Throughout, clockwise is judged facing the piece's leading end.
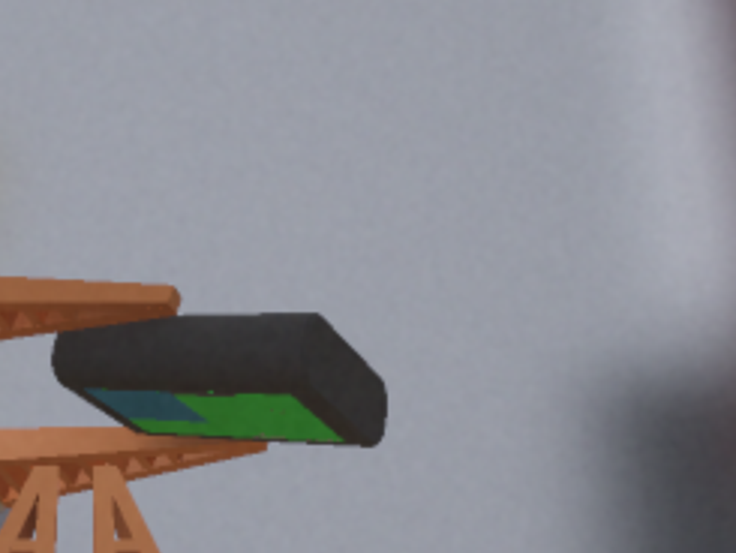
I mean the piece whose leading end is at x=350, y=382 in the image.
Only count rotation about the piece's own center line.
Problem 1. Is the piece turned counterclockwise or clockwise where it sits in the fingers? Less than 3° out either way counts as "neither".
counterclockwise
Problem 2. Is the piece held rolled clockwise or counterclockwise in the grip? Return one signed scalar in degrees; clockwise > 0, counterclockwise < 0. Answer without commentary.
-17
